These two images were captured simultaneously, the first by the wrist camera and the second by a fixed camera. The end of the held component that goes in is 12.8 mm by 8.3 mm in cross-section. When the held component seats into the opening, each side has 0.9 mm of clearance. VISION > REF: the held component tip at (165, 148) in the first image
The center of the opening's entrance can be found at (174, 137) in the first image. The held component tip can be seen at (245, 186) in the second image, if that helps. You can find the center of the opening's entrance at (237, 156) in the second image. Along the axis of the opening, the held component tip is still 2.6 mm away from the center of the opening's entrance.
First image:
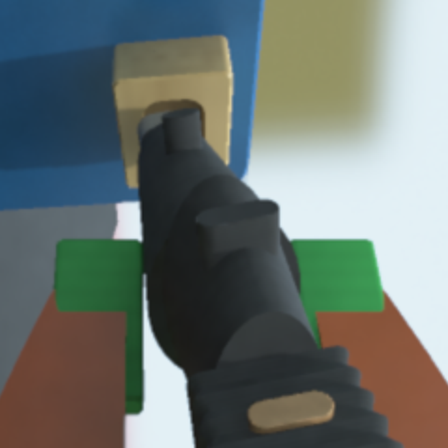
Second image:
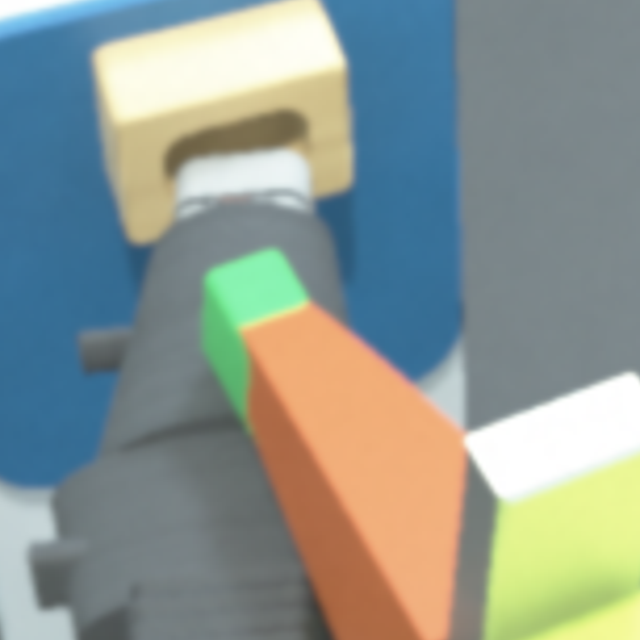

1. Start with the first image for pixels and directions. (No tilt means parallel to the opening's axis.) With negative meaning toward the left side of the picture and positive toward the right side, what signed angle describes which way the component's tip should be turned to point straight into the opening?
+8°
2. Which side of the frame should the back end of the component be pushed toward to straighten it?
Left
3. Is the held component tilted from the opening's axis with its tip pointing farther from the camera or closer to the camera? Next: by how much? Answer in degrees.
farther, 16 deg
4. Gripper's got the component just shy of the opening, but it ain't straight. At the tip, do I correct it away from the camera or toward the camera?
Toward
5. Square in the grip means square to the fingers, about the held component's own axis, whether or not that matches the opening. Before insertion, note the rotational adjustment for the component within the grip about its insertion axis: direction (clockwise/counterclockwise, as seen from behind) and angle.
Clockwise, 9°
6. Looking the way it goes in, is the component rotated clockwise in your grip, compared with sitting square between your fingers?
No
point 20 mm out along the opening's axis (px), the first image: (179, 228)
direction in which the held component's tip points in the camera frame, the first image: [-0.12, -0.63, 0.77]
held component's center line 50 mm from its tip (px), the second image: (230, 578)
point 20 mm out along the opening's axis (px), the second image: (293, 309)
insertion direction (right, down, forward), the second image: [-0.34, -0.59, 0.74]
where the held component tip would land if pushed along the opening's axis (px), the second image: (238, 167)
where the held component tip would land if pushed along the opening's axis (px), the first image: (164, 137)
